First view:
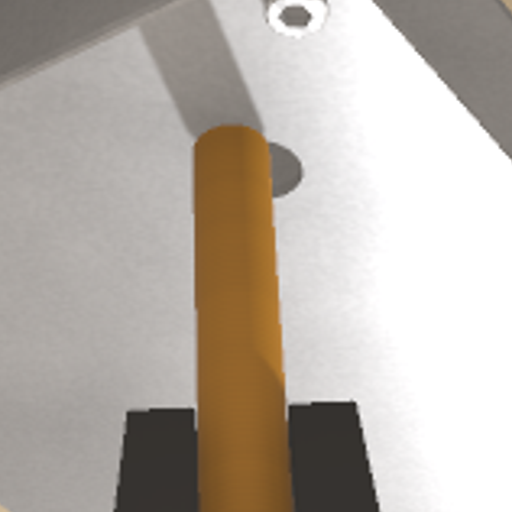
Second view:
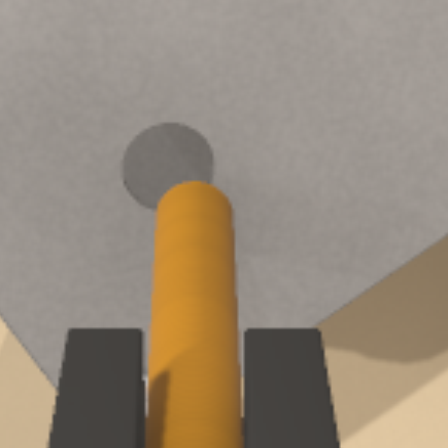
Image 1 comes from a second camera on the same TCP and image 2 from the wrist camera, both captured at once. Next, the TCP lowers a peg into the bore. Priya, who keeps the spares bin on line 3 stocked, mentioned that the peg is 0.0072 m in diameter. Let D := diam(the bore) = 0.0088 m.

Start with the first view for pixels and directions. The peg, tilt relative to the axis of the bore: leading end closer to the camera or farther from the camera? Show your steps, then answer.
If it were straight, the peg would be seen about 49° from end-on
It's seen about 45° from end-on
Its rear end leans 49 - 45 = 4° closer to the camera, so its leading end points farther from the camera
So: farther
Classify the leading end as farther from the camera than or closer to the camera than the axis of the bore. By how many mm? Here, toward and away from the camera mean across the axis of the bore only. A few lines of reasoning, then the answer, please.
The first view: leading end at (231, 152), bore at (257, 170)
The second view: leading end at (194, 217), bore at (168, 167)
Let g be the gap along the axis, d the offset away from the first view's camera, and s the offset to the right in the first view
s ≈ -2.6 mm
In the first view it looks -1.5 mm out along the axis: 0.76 g + 0.65 d + 0.01 s = -1.5
In the second view it looks 4.9 mm out along the axis: 0.39 g - 0.88 d - 0.26 s = 4.9
Solving: g = 1.6 mm, d = -4.1 mm
So: closer, 4.1 mm
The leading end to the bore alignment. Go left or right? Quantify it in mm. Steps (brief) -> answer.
Leading end at (231, 152), bore at (257, 170)
Gap along the axis ≈ 1.6 mm
Pushed straight in, it lands at (232, 139)
Its miss has a component of 27.8 px left
Scale that way ≈ 10.52 px/mm
Offset = 27.8 / 10.52 = 2.6 mm
So: right, 2.6 mm
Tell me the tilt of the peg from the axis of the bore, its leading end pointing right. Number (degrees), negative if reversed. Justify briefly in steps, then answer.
Leading end at (231, 152)
30 mm back along its center line: (242, 416)
If it were straight, that would be at (203, 431)
The difference has a component of 37.0 px right
At about 12.44 px/mm, that's 37.0 / 12.44 = 3.0 mm
Its rear end leans asin(3.0 / 30) = 6° that way, so its leading end points left
So: -6
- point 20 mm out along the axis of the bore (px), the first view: (243, 344)
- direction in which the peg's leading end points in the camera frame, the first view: [-0.02, -0.63, 0.78]
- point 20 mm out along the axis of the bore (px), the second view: (190, 263)
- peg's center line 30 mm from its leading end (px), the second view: (194, 412)
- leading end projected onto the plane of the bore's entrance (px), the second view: (192, 209)
